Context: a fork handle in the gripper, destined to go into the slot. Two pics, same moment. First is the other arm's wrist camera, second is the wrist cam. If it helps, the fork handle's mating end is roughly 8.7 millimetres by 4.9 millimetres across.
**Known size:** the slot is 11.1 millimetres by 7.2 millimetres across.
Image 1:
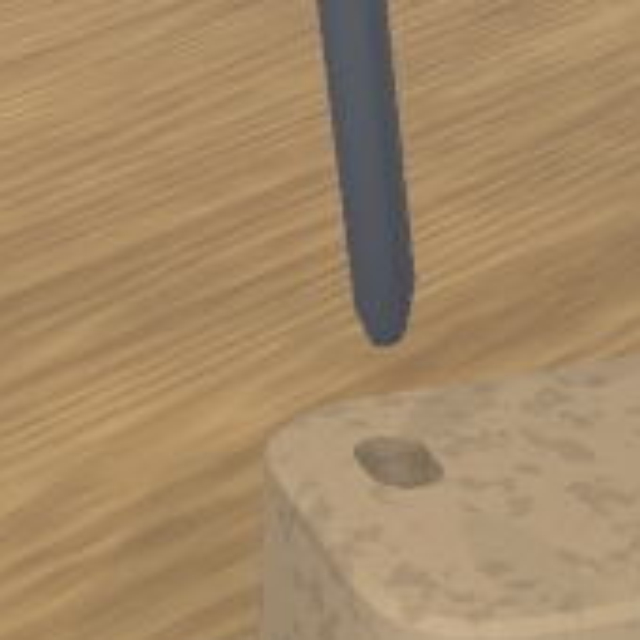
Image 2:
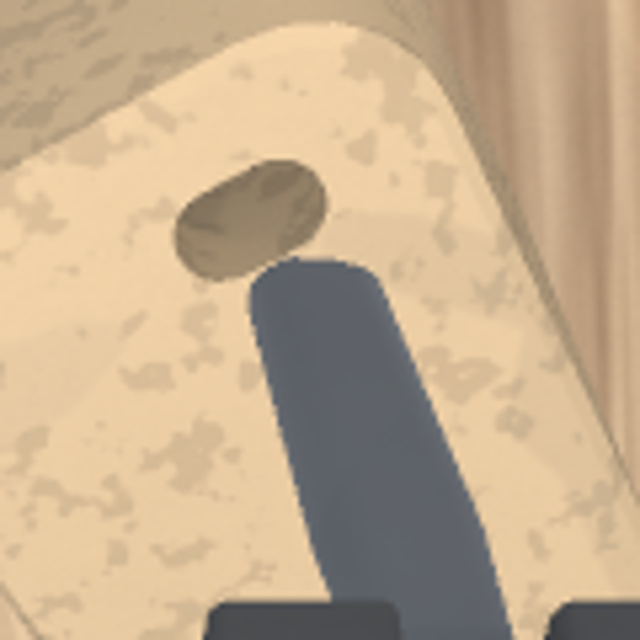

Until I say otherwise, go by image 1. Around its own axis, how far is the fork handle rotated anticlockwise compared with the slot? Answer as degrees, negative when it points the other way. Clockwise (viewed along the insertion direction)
-33
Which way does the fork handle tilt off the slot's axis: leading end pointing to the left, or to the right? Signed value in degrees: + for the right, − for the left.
10
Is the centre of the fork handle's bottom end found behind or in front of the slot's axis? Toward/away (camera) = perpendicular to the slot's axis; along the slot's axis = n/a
behind
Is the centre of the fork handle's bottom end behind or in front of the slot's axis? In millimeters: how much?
2.6 mm behind
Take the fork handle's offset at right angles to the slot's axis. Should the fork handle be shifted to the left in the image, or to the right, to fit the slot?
It should be shifted to the right.
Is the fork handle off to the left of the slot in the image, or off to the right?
It's off to the left.
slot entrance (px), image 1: [398, 461]
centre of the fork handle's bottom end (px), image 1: [389, 334]
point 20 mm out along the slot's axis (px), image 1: [415, 264]
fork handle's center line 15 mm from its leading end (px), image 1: [372, 180]
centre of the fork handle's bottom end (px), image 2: [308, 279]
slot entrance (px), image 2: [250, 221]
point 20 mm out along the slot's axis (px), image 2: [283, 375]
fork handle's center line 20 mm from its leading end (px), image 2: [348, 397]
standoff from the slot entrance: 12.0 mm
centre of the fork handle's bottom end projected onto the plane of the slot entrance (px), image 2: [286, 192]
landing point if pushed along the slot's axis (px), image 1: [380, 448]
